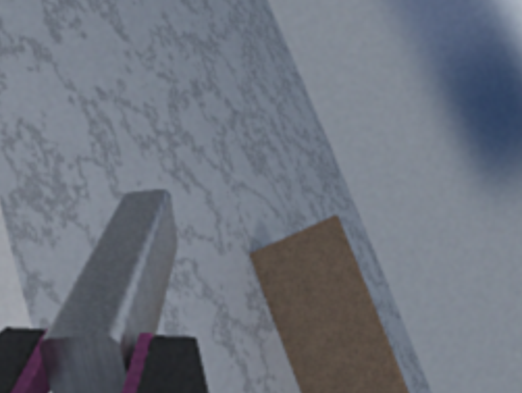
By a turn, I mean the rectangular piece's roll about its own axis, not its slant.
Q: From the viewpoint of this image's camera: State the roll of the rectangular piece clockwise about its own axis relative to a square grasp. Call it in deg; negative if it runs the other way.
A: -7

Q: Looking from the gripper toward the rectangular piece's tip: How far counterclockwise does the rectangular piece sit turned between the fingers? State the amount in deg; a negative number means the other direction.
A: 7

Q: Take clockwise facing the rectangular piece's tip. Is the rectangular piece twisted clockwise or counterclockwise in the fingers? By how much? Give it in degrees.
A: 7 degrees clockwise
